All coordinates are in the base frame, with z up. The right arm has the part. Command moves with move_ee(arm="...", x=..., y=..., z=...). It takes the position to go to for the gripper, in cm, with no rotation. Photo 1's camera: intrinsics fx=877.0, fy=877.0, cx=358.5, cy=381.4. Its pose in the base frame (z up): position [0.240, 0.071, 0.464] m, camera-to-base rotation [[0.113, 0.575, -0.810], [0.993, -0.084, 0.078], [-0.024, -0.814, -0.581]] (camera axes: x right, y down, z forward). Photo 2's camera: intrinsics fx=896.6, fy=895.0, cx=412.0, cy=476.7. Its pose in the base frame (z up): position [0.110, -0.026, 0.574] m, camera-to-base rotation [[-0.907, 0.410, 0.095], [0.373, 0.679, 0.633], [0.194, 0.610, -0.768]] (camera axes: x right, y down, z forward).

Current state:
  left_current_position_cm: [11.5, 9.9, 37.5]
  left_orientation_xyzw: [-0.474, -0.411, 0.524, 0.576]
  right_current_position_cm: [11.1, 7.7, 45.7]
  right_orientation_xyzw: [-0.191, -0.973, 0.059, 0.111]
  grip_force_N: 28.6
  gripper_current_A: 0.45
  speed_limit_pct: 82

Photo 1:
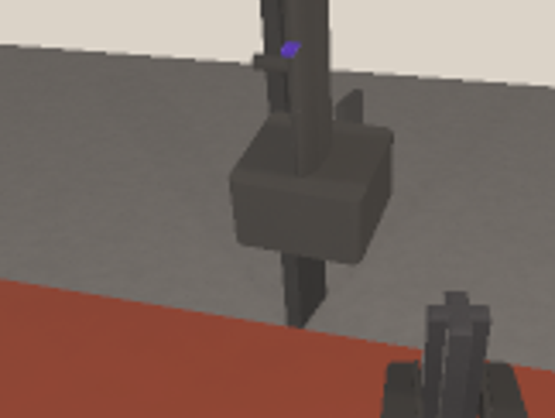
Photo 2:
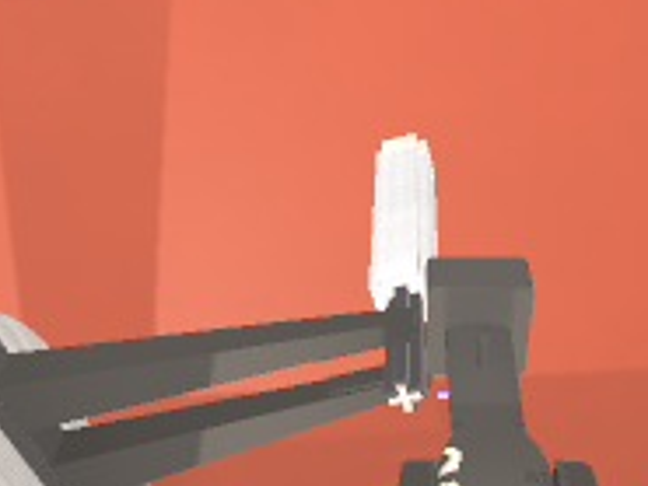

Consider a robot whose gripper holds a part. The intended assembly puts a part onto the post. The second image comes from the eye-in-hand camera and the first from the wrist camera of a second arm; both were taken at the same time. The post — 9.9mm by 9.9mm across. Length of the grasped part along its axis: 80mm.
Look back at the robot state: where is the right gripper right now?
[11.1, 7.7, 45.7]

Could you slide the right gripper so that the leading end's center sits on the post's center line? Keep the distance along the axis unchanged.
move_ee(arm="right", x=13.5, y=9.7, z=45.2)

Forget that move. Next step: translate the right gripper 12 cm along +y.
move_ee(arm="right", x=11.1, y=19.7, z=45.7)
